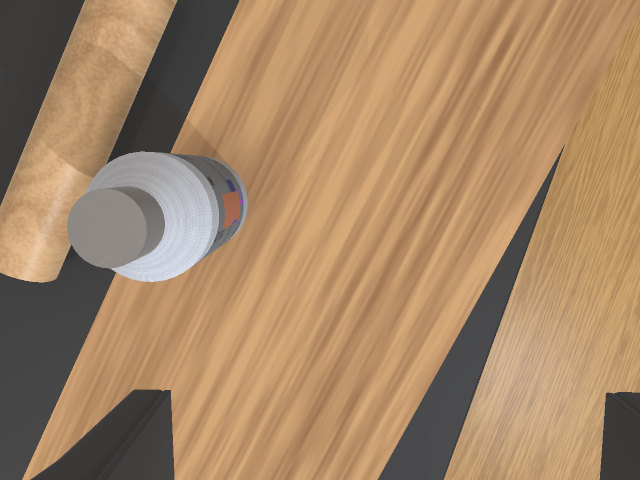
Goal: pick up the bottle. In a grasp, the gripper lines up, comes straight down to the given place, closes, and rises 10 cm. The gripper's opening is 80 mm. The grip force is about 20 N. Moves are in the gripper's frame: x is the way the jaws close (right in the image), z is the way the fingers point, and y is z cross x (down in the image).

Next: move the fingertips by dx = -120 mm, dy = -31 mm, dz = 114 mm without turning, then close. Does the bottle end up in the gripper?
No.
